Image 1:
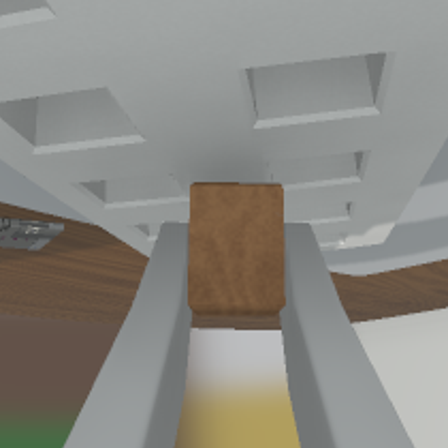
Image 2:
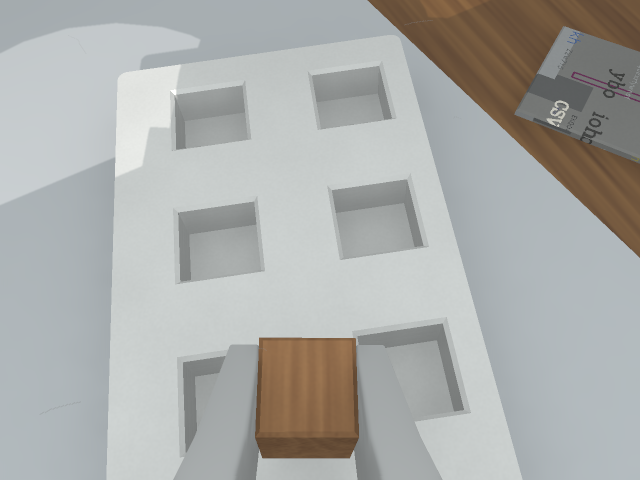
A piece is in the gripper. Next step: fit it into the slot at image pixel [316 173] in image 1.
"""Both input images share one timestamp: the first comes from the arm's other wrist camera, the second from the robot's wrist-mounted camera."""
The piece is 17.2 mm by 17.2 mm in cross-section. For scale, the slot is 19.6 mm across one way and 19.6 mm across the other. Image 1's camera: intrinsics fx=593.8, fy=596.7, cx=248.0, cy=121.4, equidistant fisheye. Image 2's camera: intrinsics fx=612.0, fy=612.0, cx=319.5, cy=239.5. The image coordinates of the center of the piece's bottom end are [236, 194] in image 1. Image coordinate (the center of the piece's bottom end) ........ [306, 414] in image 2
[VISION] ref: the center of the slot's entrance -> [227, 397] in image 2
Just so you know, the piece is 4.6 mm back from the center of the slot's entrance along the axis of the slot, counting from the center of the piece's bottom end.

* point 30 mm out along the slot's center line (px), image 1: [333, 315]
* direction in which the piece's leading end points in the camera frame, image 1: [0.00, -0.92, 0.39]
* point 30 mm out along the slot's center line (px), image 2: [195, 355]
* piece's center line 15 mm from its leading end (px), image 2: [307, 396]
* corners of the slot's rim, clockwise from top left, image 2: [181, 360], [268, 347], [277, 437], [184, 451]
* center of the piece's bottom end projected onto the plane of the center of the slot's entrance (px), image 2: [308, 419]
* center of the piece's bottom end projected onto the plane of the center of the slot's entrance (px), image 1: [234, 172]

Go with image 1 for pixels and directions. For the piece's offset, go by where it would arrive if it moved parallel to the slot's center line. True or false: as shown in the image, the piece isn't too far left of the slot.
False

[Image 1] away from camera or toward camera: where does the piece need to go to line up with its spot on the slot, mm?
away from camera, 7 mm

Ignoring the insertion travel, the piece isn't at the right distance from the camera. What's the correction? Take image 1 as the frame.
Move it farther from the camera.

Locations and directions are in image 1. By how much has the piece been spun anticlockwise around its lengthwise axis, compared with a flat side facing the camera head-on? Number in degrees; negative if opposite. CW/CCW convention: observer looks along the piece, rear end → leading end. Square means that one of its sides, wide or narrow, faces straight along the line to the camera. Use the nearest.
0

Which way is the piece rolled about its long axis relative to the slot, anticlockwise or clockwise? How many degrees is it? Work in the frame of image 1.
clockwise, 7°

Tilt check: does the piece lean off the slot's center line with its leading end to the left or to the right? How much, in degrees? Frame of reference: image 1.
right, 5°

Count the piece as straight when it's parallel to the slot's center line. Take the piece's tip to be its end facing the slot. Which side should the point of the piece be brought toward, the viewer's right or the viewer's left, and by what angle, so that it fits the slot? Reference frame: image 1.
The viewer's left, 5°

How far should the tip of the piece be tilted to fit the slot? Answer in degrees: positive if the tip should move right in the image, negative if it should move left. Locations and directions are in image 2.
+5°
